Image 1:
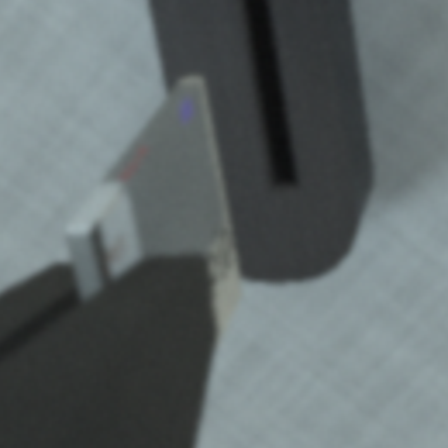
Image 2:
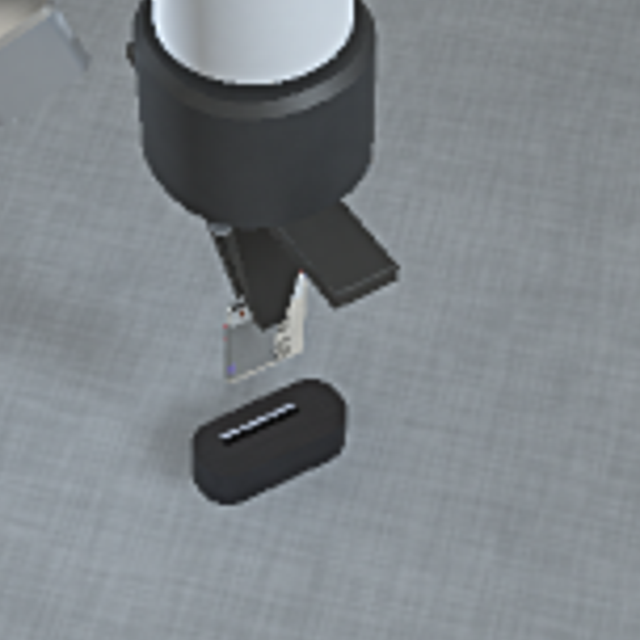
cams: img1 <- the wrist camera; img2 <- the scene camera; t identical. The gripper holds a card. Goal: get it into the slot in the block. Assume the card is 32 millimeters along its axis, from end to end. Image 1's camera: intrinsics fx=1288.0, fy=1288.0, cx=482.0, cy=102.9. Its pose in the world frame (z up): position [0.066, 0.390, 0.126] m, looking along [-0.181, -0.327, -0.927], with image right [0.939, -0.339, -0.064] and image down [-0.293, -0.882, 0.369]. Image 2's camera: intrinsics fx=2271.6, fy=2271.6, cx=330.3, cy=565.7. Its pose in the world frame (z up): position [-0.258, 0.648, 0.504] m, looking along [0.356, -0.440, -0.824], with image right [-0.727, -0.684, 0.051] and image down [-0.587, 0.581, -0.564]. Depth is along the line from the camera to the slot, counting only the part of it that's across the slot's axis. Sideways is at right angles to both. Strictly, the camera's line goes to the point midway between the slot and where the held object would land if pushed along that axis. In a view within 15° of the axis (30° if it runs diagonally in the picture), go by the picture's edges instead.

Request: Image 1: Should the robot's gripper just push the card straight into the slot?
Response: Yes. It's lined up and straight, so guide it straight in.
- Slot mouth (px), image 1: (269, 93)
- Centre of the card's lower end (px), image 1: (213, 188)
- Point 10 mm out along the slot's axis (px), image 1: (250, 125)
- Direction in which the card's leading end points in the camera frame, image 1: [0.06, -0.37, 0.93]
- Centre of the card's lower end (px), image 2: (263, 365)
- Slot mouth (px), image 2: (261, 424)
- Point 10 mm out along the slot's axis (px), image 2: (262, 402)
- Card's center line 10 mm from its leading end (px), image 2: (264, 342)
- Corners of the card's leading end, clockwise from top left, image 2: (224, 379), (298, 346), (302, 351), (228, 384)
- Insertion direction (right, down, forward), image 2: [-0.05, 0.56, 0.82]
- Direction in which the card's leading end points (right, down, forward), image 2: [-0.05, 0.57, 0.82]
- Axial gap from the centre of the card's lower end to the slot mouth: 27 mm
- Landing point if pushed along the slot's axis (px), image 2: (261, 423)
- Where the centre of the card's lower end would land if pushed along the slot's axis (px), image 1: (270, 93)
